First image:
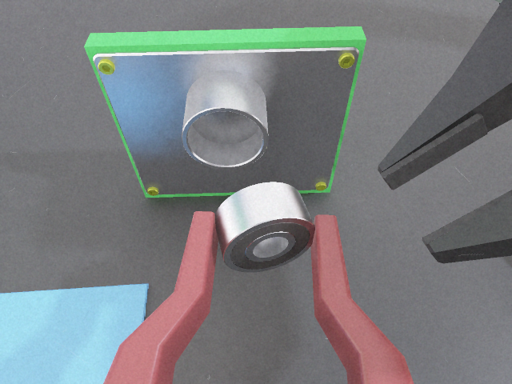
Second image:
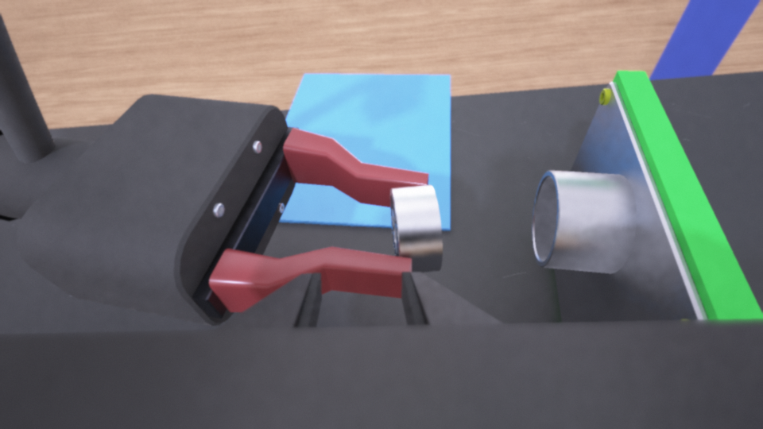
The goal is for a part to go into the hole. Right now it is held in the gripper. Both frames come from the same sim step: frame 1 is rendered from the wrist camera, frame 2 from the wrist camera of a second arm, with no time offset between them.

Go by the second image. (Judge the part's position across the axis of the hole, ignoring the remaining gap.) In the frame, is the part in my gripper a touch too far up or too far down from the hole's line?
down
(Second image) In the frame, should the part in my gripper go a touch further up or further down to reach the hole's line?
up
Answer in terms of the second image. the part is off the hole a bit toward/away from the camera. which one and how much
toward, 13 mm
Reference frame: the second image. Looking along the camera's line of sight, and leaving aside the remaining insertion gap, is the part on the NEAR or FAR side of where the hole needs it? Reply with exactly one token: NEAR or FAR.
NEAR
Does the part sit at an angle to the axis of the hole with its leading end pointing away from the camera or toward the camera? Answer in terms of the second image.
Away
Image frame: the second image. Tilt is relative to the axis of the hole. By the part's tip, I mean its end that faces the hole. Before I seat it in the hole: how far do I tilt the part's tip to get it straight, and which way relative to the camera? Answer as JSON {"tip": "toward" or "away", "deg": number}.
{"tip": "toward", "deg": 10}
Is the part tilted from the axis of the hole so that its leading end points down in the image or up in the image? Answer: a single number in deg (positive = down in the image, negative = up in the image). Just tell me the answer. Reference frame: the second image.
-10
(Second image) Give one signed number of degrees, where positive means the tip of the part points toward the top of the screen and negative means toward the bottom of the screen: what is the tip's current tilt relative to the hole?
10
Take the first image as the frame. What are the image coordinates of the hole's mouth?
(225, 141)
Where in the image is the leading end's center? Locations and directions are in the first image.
(258, 212)
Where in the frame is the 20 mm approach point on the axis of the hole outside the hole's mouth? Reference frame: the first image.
(224, 175)
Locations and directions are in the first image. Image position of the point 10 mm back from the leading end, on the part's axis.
(266, 235)
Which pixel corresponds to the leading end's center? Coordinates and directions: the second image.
(433, 227)
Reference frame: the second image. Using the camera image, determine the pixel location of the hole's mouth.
(543, 218)
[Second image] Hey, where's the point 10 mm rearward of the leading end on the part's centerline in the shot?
(408, 230)
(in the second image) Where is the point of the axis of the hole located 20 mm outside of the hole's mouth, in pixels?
(493, 214)
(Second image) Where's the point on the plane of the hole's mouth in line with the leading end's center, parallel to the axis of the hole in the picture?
(551, 237)
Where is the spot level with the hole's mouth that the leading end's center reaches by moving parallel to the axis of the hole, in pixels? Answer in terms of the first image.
(255, 131)
